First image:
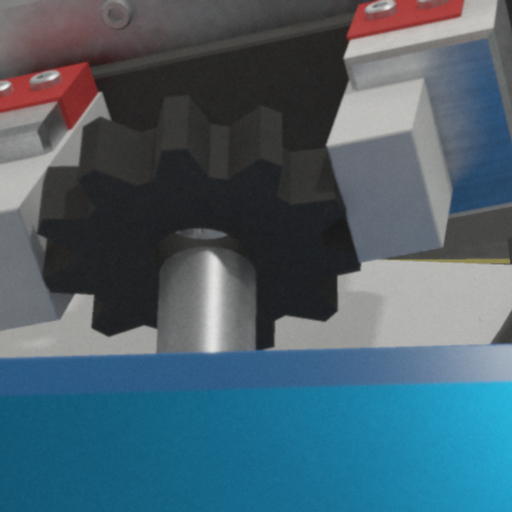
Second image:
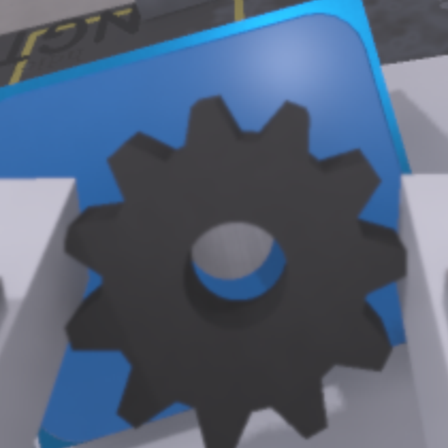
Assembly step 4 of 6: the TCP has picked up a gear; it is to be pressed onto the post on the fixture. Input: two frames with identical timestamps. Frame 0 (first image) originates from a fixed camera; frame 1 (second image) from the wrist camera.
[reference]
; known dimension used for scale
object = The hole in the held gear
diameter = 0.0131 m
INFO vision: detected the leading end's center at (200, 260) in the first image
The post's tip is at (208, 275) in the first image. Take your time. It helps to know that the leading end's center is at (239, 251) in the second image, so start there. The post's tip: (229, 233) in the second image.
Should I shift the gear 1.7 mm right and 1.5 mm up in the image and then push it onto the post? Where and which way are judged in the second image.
No. That move goes the wrong way. Tilt the gear's tail end 3° up in the image, pivoting on its leading end. Shift the gear 1.7 mm left and 1.5 mm up in the image. Then guide it straight on.
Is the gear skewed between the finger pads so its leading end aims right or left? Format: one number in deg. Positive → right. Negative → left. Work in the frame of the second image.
-1
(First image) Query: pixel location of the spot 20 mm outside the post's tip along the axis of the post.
(211, 161)
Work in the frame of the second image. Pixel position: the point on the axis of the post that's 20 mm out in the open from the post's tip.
(215, 275)
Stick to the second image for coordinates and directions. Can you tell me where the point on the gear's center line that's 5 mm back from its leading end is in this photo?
(237, 263)
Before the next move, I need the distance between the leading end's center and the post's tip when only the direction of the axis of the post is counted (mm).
4.0 mm
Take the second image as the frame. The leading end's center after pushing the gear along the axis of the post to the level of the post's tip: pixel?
(241, 244)
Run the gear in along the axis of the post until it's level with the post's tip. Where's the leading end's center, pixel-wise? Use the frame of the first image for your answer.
(199, 284)
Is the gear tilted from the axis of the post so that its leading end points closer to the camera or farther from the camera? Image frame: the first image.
closer
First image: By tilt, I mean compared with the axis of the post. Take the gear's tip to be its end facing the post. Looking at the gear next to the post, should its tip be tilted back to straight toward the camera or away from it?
Its tip should be tilted back away from the camera.
